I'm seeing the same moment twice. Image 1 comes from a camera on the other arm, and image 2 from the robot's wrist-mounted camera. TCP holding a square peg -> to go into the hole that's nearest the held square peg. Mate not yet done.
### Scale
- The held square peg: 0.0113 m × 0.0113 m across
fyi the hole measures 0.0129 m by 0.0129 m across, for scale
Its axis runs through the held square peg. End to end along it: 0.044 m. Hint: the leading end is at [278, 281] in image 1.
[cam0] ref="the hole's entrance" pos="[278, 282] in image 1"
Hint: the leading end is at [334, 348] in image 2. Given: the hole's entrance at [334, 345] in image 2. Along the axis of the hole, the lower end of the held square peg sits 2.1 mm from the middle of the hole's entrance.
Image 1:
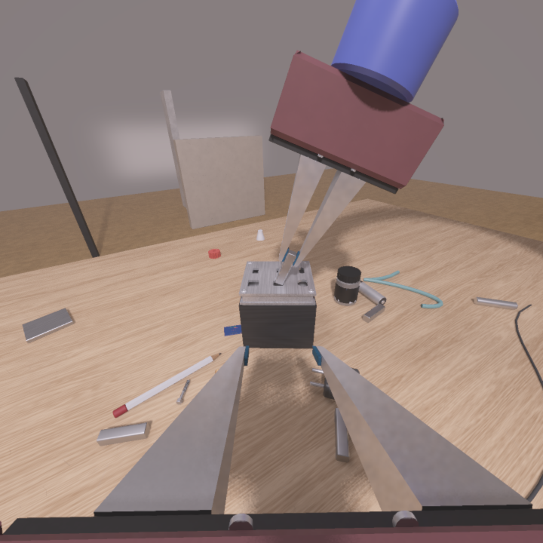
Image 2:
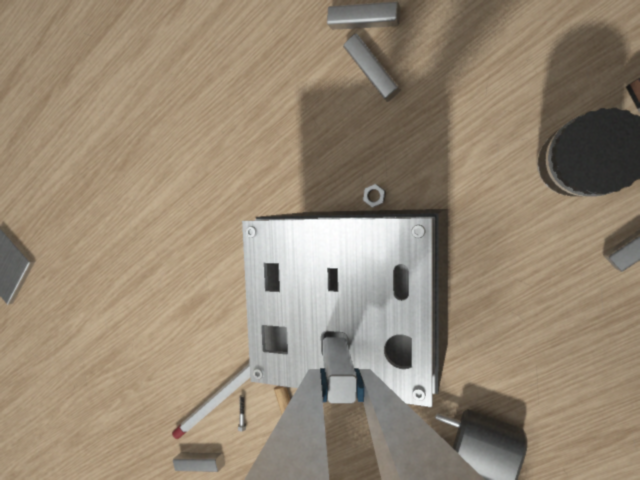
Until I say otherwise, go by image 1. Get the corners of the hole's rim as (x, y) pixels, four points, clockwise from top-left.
[273, 280], [283, 280], [283, 285], [273, 285]

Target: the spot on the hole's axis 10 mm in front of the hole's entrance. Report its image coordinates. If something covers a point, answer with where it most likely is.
[278, 276]

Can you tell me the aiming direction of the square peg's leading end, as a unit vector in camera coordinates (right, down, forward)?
[-0.35, 0.80, 0.49]

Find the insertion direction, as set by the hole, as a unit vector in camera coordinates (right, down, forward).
[0.03, 0.86, 0.51]

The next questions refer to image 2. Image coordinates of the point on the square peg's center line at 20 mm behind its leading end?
[337, 364]

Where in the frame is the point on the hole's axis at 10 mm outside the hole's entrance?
[327, 352]

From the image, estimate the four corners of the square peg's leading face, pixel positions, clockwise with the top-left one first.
[324, 338], [345, 338], [345, 359], [323, 359]

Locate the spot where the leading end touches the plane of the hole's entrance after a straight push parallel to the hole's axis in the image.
[336, 347]

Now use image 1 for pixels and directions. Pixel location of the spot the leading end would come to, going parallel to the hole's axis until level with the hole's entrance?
[278, 283]

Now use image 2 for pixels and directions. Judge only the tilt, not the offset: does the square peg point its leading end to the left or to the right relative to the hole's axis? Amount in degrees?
22 deg left

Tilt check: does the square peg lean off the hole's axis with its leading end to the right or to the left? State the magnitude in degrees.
22 deg left

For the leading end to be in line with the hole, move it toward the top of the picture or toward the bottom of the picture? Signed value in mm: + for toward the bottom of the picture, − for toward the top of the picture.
-0.7
